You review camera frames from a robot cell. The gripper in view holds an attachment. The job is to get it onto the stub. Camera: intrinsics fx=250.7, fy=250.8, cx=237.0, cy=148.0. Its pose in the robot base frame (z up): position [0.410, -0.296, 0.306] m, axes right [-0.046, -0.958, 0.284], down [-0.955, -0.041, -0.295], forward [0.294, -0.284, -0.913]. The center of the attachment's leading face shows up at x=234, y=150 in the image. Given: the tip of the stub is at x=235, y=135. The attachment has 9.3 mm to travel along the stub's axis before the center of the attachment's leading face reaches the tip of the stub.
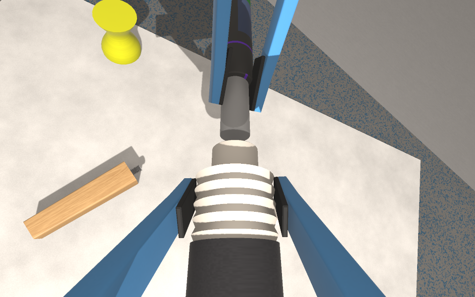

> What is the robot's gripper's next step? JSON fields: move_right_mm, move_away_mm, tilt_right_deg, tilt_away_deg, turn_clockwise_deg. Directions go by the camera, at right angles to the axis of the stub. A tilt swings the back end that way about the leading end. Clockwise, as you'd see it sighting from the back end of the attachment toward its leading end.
{"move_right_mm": 0.0, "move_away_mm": 0.0, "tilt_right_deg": 0, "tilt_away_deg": 0, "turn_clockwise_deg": 0}
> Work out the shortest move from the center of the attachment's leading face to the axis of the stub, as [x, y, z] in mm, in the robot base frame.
[0.0, 0.0, 0.0]
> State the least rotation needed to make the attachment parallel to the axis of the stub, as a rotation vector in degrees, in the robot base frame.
[0, 0, 0]
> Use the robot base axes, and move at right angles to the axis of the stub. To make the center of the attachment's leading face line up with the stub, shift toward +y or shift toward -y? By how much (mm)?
0.0 mm
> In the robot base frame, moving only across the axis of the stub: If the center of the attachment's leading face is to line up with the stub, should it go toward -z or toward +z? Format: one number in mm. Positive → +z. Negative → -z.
0.0
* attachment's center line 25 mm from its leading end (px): x=234, y=196
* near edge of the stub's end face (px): x=235, y=127
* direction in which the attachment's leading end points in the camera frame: [0.00, -0.89, 0.46]
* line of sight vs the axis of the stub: 59.9 degrees
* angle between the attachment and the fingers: 48.6 degrees
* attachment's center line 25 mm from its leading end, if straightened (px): x=234, y=196
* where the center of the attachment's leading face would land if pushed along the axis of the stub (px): x=235, y=135
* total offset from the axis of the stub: 0.0 mm
